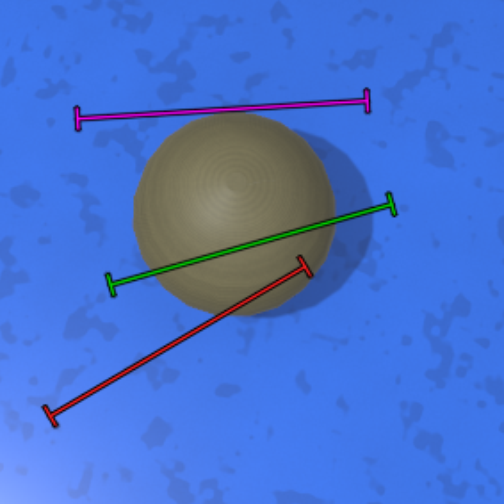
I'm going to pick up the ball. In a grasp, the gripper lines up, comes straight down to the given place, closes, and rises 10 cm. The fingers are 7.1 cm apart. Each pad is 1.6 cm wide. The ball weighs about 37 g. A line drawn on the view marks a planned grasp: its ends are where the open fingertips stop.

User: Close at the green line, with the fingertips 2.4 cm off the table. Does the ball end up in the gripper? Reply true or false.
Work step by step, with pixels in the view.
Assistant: Open fingertips: (110, 284) and (391, 204)
Way in: clear.
The fingers overlap it by 2.5 cm from their tips.
Width at the pads: 4.8 cm
Once gripped, the pads press on it head-on.
Weight: about 37 g
Center of mass: (234, 215), 0.8 cm horizontally from the middle of where it's gripped
The pads can hold that.
Answer: true
